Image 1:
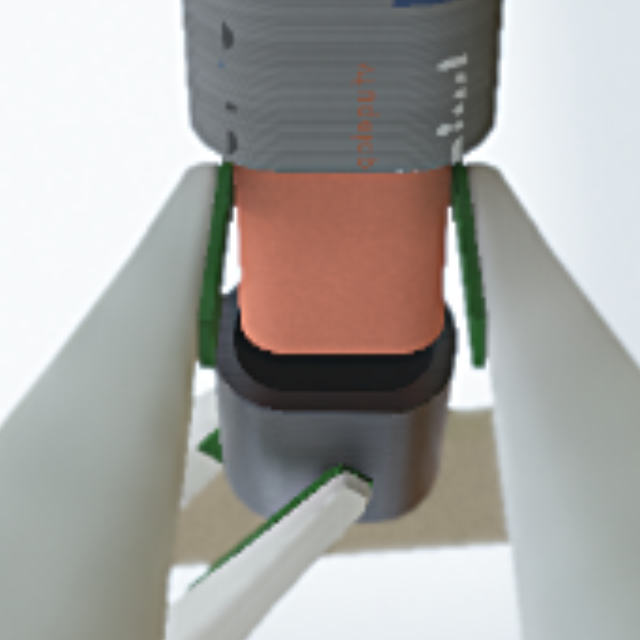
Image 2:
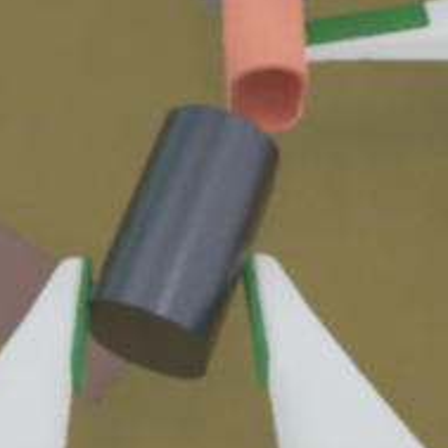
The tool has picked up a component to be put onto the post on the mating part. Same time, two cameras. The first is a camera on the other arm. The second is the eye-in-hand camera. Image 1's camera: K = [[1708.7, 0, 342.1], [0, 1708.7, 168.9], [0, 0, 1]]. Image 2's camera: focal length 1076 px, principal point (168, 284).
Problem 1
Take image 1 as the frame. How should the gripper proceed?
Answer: Swing the component's back end 21.4° closer to the camera, pivoting on its leading end. Shift the component 0.8 mm right and 7.2 mm closer to the camera. Then push it straight on.
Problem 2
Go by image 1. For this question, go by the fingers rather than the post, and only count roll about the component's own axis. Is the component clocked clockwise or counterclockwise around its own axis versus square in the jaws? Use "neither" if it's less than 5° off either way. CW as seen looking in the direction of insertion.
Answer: neither
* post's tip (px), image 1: (342, 314)
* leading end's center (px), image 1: (334, 336)
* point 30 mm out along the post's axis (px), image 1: (342, 528)
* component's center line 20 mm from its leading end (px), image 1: (332, 416)
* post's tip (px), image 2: (266, 100)
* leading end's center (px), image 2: (220, 154)
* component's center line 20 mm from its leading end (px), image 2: (173, 275)
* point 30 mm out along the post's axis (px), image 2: (278, 289)
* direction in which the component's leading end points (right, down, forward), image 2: [0.35, -0.87, 0.35]
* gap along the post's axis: 9.3 mm
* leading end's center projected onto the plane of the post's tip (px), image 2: (218, 98)
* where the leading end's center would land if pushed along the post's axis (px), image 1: (334, 266)
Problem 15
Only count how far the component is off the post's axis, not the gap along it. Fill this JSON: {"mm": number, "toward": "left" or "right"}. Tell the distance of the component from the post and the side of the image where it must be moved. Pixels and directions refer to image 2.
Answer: {"mm": 7.1, "toward": "right"}
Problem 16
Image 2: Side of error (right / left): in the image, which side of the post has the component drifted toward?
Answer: Left
